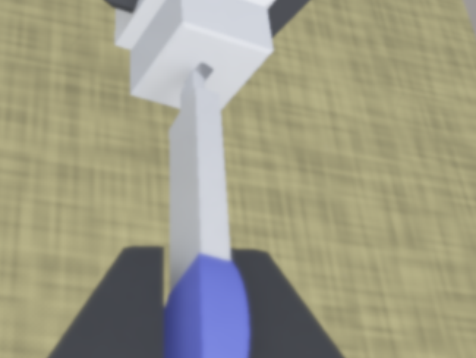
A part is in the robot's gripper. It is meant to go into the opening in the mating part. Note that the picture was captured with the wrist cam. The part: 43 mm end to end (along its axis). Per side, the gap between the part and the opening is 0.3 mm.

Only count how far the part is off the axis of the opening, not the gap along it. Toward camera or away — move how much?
0.7 mm away from the camera.
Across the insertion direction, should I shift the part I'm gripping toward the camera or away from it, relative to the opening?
I should shift it away from the camera.
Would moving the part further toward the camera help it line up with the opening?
No
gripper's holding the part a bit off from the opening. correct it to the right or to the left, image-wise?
to the right
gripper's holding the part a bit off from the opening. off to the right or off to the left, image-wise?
to the left
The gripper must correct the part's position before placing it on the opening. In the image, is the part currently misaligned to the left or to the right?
To the left
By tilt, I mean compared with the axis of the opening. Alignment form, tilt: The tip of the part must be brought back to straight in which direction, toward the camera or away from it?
The tip must be brought back 9° toward the camera.
